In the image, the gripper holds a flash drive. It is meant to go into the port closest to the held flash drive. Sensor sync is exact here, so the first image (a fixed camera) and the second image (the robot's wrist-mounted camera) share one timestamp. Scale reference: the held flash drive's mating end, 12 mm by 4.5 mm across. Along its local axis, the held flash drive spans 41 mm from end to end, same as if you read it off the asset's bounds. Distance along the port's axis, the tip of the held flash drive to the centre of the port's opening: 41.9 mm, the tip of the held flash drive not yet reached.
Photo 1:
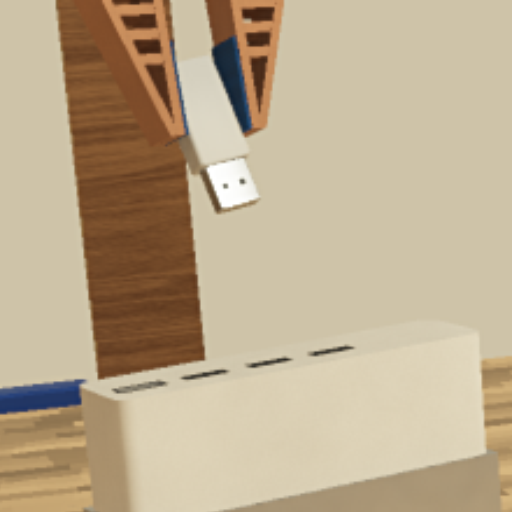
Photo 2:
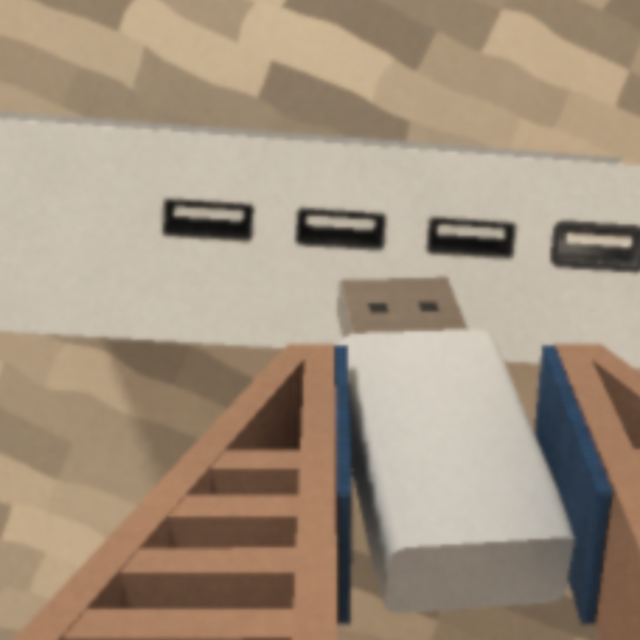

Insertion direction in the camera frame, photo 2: [-0.06, -0.19, 0.98]
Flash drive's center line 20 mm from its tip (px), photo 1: (210, 137)
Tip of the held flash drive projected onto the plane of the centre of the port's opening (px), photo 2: (360, 254)
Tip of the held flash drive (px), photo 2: (392, 294)
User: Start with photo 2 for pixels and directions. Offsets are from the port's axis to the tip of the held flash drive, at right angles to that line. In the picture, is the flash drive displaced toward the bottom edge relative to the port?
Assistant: Yes
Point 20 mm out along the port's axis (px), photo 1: (262, 288)
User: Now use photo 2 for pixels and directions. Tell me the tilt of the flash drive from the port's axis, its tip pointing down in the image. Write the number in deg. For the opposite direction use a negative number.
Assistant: -26
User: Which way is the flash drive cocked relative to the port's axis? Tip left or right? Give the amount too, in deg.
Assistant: 5° left
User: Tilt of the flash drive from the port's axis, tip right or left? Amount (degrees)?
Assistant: 5° left
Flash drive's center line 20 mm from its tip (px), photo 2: (429, 412)
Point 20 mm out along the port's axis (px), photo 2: (351, 242)
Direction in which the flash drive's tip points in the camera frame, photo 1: [0.37, 0.93, -0.05]
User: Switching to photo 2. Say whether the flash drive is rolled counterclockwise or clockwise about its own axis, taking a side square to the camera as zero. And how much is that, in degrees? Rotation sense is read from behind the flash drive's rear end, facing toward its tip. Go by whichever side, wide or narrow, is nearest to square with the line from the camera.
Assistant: 19° clockwise
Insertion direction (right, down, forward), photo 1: [0.09, 0.95, 0.31]
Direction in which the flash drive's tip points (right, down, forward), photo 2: [-0.14, -0.60, 0.79]
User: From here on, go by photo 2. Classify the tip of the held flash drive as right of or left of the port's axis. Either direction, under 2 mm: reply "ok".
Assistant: Right
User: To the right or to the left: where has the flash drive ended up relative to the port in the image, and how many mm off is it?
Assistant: To the right, 2.8 mm
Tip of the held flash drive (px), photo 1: (238, 206)
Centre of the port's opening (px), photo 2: (340, 229)
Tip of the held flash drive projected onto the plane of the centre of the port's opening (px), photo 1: (253, 362)
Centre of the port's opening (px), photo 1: (268, 362)
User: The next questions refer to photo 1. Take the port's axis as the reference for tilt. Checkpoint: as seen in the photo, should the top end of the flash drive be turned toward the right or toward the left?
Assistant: right
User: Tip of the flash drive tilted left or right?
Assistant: Right
